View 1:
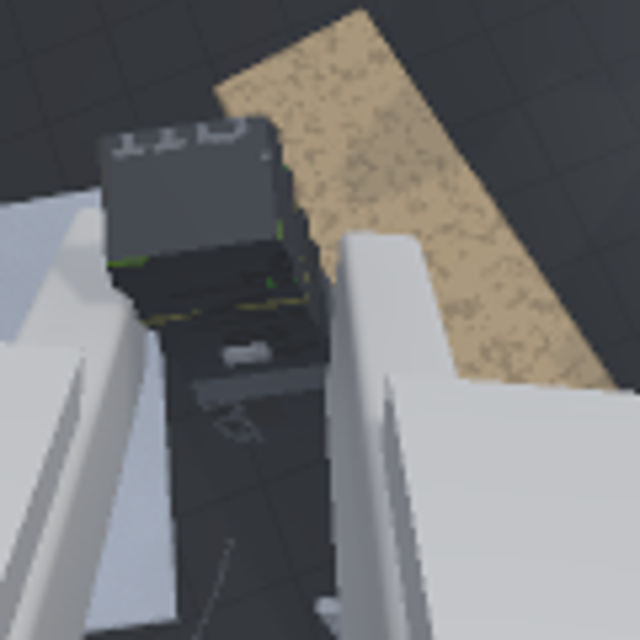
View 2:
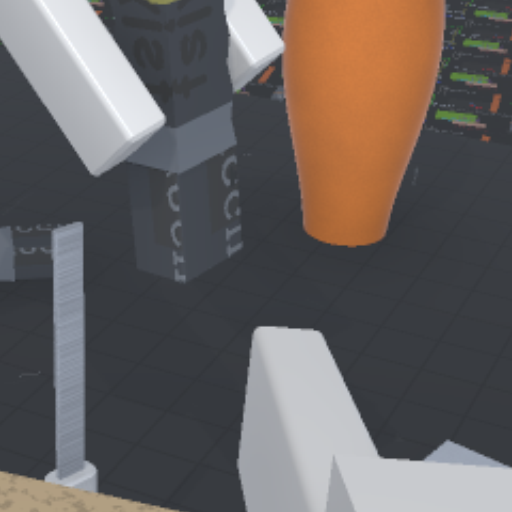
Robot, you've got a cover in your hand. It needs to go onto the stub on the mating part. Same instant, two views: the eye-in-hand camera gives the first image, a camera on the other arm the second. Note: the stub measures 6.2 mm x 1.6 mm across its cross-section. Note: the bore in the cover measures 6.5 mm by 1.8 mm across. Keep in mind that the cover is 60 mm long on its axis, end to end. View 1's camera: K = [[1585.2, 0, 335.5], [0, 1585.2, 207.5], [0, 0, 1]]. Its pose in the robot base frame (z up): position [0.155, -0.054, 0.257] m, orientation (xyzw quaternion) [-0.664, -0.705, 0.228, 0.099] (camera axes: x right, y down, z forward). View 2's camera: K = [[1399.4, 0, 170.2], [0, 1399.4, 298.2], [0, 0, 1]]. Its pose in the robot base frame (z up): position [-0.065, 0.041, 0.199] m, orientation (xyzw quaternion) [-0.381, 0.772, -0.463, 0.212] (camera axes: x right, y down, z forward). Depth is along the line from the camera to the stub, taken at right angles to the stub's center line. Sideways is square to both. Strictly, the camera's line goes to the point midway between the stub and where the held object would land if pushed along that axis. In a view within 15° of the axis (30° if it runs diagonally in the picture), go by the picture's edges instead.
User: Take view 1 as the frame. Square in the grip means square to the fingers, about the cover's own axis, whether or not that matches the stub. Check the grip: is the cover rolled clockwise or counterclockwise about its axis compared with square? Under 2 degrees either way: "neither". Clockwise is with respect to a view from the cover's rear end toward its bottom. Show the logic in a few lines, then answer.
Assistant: Across its bottom, its midline runs from (222, 399) to (358, 380)
Square in the fingers, that would run from (222, 387) to (358, 392)
So it's rolled about 10° counterclockwise
So: Counterclockwise
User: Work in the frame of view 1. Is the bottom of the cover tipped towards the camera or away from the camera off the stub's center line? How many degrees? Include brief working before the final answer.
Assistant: Bottom at (290, 389)
50 mm back along its center line: (210, 233)
If it were straight, that would be at (179, 182)
The difference has a component of 57.0 px towards the camera
At about 10.21 px/mm, that's 57.0 / 10.21 = 5.6 mm
Its rear end leans asin(5.6 / 50) = 6° that way, so its bottom points away from the camera
So: Away, 6 degrees
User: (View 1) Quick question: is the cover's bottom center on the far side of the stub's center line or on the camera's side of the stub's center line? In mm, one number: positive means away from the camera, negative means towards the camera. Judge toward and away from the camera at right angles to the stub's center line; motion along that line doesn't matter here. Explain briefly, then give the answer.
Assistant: View 1: bottom at (290, 389), stub at (345, 606)
View 2: bottom at (190, 259), stub at (67, 227)
Let g be the gap along the axis, d the offset away from view 1's camera, and s the offset to the right in view 1
s ≈ 6.7 mm
In view 1 it looks 23.0 mm out along the axis: 0.27 g + 0.96 d - 0.07 s = 23.0
In view 2 it looks -5.5 mm out along the axis: 0.9 g - 0.15 d - 0.41 s = -5.5
Solving: g = 1.0 mm, d = 24.2 mm
So: 24.2
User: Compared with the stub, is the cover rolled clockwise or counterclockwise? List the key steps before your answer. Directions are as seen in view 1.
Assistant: Across its bottom, its midline runs from (222, 399) to (358, 380)
Matched to the stub, that would run from (222, 389) to (358, 390)
So it's rolled about 9° counterclockwise
So: Counterclockwise
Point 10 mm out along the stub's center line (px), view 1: (329, 583)
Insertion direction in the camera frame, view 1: [0.16, 0.45, 0.88]
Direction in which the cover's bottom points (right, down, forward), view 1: [0.11, 0.37, 0.92]
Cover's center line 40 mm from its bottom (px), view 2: (170, 25)
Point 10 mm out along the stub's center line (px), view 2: (67, 175)
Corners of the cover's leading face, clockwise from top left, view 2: (135, 269), (194, 235), (244, 249), (185, 284)
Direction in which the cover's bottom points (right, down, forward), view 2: [0.08, 0.89, 0.45]
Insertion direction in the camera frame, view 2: [-0.03, 0.88, 0.48]
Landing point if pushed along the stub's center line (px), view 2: (189, 264)
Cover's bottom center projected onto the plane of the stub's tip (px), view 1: (291, 392)
